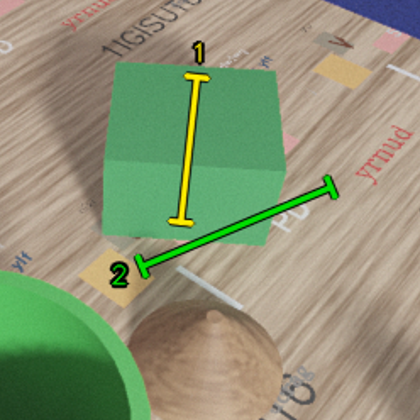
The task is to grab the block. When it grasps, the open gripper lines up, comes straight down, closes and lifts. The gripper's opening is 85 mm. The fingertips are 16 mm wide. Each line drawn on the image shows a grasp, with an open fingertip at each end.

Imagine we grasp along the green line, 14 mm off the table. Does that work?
No.
